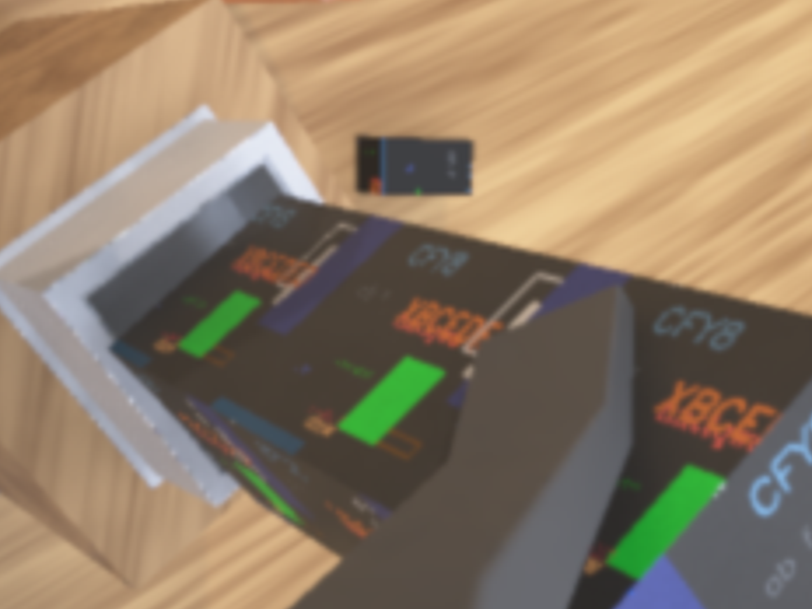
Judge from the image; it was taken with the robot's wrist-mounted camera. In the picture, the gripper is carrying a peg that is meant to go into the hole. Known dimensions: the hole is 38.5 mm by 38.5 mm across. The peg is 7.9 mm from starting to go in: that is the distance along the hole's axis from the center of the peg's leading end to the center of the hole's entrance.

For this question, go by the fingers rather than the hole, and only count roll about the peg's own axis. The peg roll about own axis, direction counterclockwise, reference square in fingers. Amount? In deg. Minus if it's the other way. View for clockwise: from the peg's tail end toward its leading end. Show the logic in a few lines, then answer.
Across its leading end, its midline runs from [184, 428] to [346, 276]
Square in the fingers, that would run from [181, 424] to [349, 280]
So it's rolled about 3° counterclockwise
=> 3
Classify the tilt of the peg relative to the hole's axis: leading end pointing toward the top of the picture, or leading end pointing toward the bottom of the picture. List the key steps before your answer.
Leading end at [267, 350]
50 mm back along its center line: [409, 414]
If it were straight, that would be at [422, 398]
The difference has a component of 18.4 px toward the bottom of the picture
At about 6.93 px/mm, that's 18.4 / 6.93 = 2.7 mm
Its tail end leans asin(2.7 / 50) = 3° that way, so its leading end points toward the top of the picture
=> up
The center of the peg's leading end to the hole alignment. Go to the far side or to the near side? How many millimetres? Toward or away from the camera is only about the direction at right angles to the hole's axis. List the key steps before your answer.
Leading end at [267, 350], hole at [244, 316]
Gap along the axis ≈ 7.9 mm
Pushed straight in, it lands at [247, 344]
Its miss has a component of 11.3 px to the far side
Scale that way ≈ 5.33 px/mm
Offset = 11.3 / 5.33 = 2.1 mm
=> near side, 2.1 mm
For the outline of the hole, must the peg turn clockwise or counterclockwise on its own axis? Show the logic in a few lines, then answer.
Across its leading end, its midline runs from [184, 428] to [346, 276]
Matched to the hole, that would run from [178, 421] to [351, 283]
So it's rolled about 5° counterclockwise
=> clockwise
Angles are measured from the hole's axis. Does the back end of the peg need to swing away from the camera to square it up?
Yes
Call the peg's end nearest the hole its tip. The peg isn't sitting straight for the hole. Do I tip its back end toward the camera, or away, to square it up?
Away
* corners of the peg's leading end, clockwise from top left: [106, 348], [280, 192], [407, 352], [255, 502]
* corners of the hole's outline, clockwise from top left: [87, 298], [266, 162], [379, 332], [223, 468]
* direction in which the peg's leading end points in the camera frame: [-0.62, -0.21, 0.76]
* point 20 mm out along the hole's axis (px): [297, 331]
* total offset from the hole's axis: 4.9 mm
